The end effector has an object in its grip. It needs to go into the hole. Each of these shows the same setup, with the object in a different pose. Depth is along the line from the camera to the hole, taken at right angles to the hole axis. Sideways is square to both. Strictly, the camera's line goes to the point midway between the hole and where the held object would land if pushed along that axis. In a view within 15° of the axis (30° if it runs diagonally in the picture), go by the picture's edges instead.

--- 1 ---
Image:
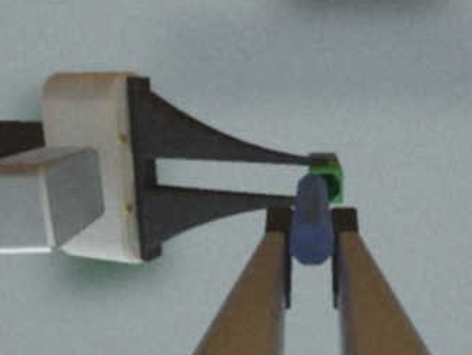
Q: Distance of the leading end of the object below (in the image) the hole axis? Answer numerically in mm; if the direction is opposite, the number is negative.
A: -0.2
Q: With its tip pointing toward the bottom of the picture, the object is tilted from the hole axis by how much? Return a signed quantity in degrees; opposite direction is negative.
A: 0
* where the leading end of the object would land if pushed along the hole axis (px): x=311, y=186
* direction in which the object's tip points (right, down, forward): [0.00, -0.24, 0.97]

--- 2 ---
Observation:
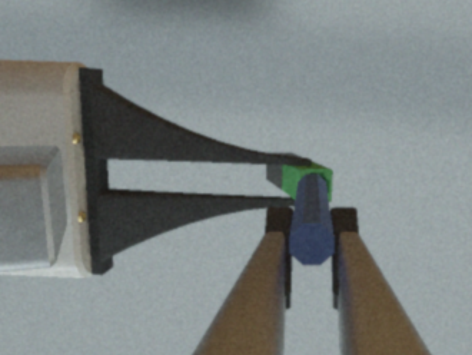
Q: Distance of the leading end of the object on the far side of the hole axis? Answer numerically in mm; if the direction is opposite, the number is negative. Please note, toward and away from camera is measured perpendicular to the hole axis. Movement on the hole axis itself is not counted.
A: -2.7
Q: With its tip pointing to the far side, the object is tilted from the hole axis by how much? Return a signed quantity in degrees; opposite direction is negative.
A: 16
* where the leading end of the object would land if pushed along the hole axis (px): x=309, y=186
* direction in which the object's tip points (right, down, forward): [0.00, -0.24, 0.97]

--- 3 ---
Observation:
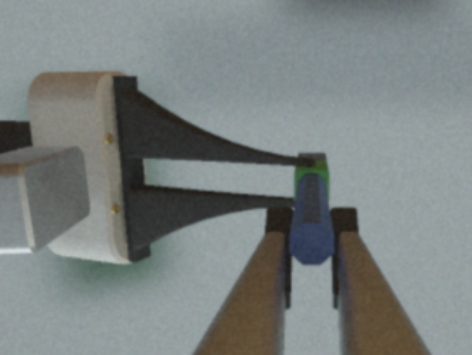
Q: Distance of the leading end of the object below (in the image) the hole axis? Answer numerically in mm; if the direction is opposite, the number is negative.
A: 0.0
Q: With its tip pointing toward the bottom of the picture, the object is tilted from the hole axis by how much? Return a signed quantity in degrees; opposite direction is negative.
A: 0
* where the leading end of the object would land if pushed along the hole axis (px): x=311, y=187
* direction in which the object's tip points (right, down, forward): [0.00, -0.24, 0.97]

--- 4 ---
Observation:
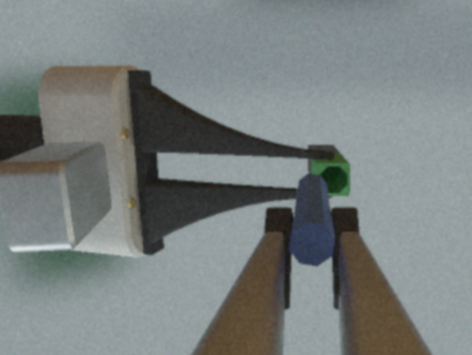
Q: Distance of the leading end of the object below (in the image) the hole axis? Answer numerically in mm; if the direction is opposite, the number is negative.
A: 1.4
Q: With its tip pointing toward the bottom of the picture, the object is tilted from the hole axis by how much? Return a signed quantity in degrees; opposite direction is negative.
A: 1
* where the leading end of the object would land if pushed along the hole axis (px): x=310, y=183
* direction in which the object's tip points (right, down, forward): [0.00, -0.24, 0.97]

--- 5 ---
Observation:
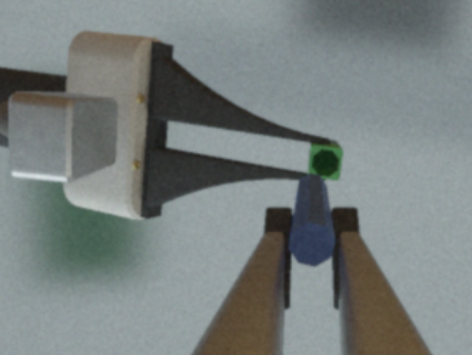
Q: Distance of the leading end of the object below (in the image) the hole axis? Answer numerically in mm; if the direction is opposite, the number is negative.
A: 8.1
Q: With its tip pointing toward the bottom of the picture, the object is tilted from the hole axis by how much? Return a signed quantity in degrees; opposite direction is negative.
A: -2
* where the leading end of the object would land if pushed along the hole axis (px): x=311, y=180
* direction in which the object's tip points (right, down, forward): [0.00, -0.24, 0.97]
